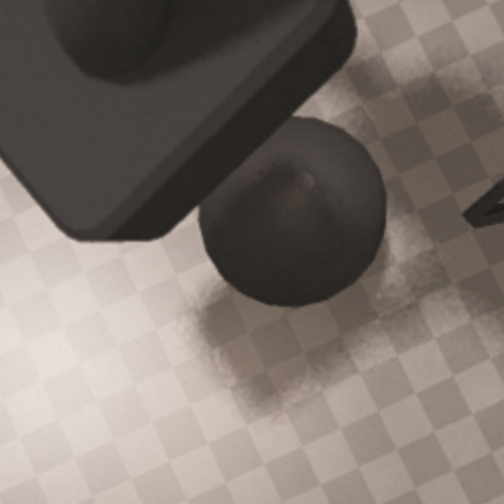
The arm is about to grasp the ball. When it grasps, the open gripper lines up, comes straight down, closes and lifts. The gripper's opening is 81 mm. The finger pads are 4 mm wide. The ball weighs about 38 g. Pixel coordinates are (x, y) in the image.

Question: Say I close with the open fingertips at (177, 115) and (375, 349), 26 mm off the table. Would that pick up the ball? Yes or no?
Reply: Yes
